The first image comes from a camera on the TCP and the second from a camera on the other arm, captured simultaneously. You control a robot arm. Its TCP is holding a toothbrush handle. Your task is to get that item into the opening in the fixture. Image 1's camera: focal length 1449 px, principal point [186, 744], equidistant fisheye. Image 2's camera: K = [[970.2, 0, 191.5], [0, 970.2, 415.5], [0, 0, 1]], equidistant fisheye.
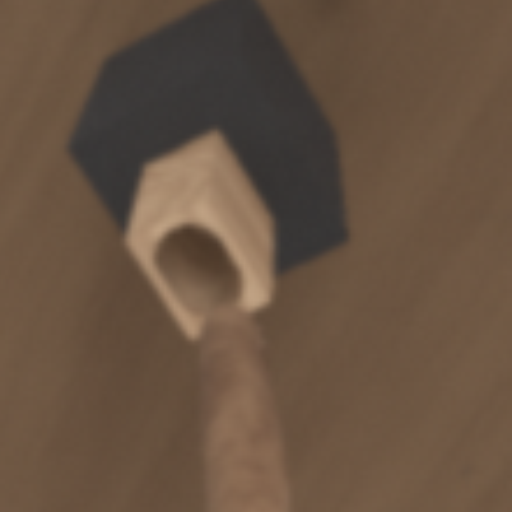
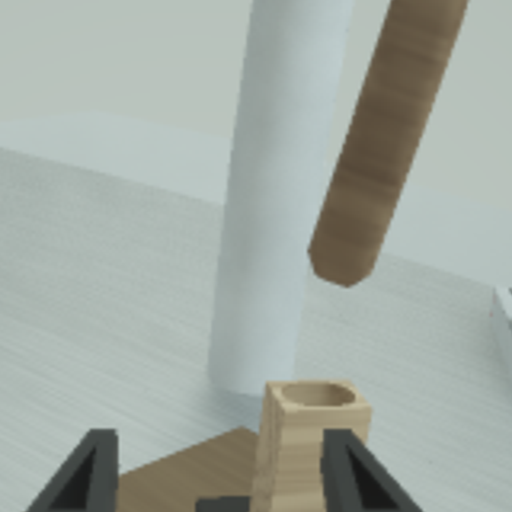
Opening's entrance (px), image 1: [199, 270]
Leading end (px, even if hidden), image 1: [230, 346]
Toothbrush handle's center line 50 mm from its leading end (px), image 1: [243, 457]
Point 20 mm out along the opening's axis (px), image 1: [192, 322]
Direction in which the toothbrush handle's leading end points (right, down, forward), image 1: [0.00, -0.50, 0.86]
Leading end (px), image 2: [333, 278]
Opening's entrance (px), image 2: [318, 394]
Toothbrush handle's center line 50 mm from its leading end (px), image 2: [413, 49]
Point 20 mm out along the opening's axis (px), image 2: [330, 310]
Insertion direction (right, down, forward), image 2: [-0.08, 0.89, 0.45]
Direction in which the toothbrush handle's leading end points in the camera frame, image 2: [-0.25, 0.81, 0.54]
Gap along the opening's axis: 29.1 mm
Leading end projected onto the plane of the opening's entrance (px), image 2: [315, 405]
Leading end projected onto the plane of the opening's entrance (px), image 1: [235, 269]
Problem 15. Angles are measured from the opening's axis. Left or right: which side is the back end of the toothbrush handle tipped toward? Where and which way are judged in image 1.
Right
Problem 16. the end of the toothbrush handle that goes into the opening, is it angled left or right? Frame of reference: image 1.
left
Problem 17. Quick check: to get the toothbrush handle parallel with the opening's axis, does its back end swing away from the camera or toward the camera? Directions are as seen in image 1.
Away
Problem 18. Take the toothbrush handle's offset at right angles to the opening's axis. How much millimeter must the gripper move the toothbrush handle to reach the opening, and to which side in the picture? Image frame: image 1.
5.9 mm to the left
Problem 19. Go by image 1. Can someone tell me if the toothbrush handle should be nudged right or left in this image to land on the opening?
It should be nudged left.
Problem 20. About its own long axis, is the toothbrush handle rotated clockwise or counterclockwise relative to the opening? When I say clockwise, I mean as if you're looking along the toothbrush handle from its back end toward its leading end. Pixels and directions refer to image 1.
Clockwise
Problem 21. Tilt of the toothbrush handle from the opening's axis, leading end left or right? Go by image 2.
Left
